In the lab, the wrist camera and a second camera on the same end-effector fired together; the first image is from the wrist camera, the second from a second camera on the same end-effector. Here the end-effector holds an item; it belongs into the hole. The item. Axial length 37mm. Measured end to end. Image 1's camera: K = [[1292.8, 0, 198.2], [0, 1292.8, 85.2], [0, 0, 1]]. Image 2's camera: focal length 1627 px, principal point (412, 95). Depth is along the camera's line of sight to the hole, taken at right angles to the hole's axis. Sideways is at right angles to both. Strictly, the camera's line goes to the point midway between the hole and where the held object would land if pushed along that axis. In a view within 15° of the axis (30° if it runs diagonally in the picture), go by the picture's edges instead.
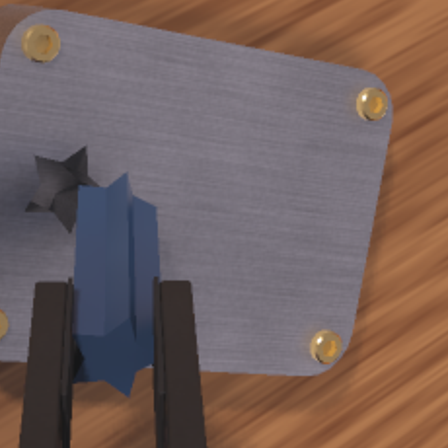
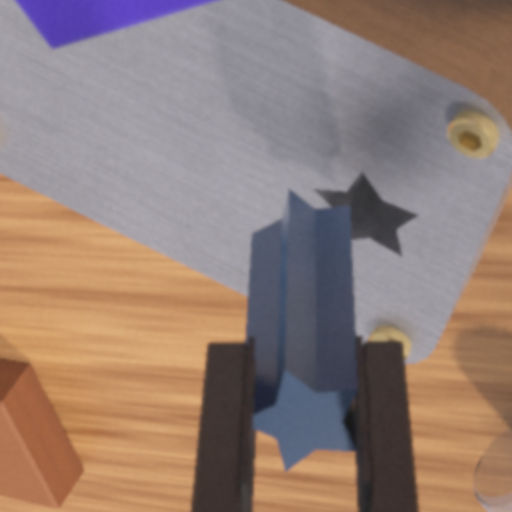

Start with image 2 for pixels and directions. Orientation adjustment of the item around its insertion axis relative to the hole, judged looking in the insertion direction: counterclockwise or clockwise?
clockwise

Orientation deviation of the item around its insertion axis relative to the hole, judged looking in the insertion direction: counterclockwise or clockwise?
counterclockwise

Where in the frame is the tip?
(305, 233)

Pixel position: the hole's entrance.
(366, 215)

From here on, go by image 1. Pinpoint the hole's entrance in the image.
(65, 187)

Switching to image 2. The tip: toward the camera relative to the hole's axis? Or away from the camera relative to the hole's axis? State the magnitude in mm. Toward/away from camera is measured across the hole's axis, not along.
0 mm

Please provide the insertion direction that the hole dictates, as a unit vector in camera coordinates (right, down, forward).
[0.38, -0.62, 0.69]

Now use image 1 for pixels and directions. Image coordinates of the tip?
(113, 207)

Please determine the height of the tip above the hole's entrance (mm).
7 mm

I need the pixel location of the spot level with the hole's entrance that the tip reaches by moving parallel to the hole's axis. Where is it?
(93, 198)

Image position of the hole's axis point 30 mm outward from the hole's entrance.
(153, 227)

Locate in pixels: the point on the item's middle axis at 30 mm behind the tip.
(113, 326)

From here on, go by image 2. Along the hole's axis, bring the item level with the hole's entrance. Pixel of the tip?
(331, 192)

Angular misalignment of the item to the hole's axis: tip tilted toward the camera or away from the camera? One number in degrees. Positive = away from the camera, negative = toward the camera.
27

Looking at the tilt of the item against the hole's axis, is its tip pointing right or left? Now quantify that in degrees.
Left, 16°

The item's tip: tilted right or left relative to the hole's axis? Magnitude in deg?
Left, 16°

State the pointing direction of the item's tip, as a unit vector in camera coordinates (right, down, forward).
[-0.06, -0.42, 0.91]

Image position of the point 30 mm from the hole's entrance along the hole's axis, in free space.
(256, 401)
